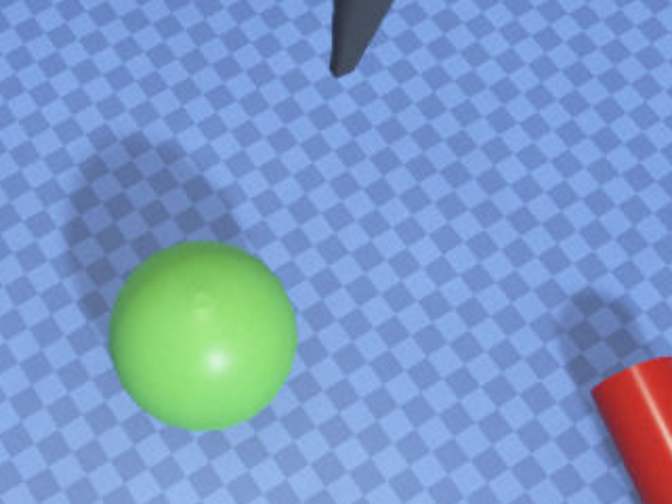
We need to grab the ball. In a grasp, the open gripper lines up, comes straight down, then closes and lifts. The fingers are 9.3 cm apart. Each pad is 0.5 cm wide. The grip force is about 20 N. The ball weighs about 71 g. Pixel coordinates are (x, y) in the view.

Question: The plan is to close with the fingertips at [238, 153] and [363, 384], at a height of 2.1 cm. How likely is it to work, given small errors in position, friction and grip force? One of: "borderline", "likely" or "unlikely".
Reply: unlikely
